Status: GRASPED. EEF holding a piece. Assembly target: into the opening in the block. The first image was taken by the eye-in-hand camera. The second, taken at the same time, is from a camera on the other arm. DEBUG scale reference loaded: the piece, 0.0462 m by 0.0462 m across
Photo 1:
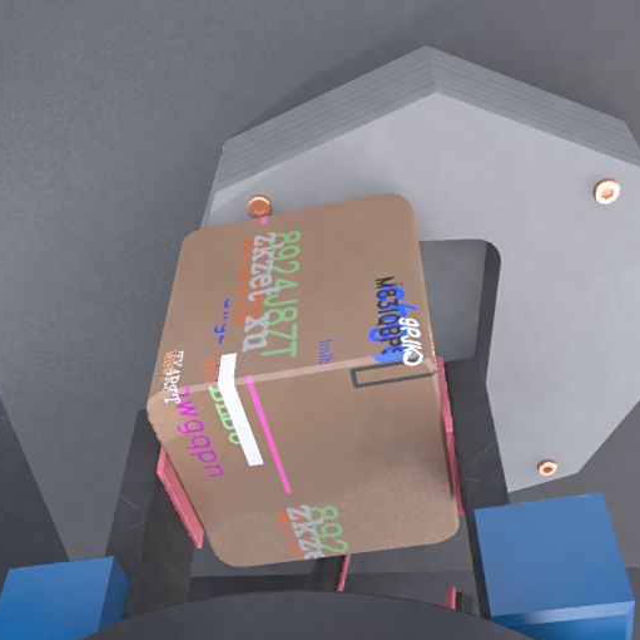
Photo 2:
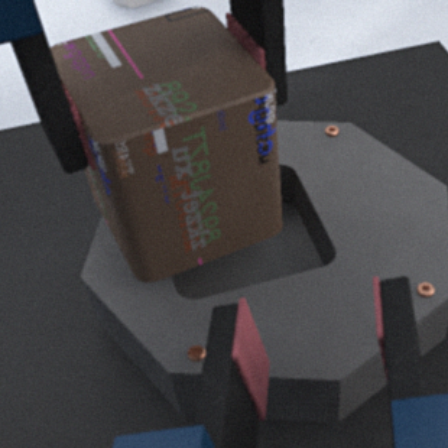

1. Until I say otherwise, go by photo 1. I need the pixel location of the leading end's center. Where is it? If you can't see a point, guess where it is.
(315, 307)
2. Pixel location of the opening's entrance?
(381, 338)
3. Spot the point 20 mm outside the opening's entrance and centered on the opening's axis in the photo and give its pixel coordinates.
(386, 400)
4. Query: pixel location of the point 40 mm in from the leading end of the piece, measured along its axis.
(313, 442)
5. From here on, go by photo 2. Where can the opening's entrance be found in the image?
(240, 226)
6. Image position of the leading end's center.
(186, 211)
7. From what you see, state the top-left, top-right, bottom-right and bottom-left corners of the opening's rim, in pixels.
(146, 194), (290, 161), (342, 261), (180, 304)
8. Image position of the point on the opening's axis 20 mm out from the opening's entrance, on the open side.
(233, 173)
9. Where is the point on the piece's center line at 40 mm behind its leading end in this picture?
(162, 95)
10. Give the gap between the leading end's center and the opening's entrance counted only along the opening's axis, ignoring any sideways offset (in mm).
1.6 mm
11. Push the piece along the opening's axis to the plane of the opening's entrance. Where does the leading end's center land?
(187, 215)
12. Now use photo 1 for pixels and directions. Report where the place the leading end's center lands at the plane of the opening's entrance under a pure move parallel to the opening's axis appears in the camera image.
(315, 302)
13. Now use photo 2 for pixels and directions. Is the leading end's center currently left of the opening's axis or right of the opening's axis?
Left
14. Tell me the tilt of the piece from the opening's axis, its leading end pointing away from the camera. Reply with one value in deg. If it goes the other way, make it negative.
0
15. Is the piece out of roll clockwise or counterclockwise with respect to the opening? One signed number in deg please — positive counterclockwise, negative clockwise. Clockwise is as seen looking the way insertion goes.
9
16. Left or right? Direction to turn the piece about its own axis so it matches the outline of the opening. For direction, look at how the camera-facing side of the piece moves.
Left
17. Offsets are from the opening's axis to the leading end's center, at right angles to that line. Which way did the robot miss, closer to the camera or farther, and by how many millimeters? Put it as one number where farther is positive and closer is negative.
+8.1 mm
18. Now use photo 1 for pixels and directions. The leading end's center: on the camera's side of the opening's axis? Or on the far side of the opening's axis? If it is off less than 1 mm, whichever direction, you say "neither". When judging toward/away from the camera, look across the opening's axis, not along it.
Camera's side
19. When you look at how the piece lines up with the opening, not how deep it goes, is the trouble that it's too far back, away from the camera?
No
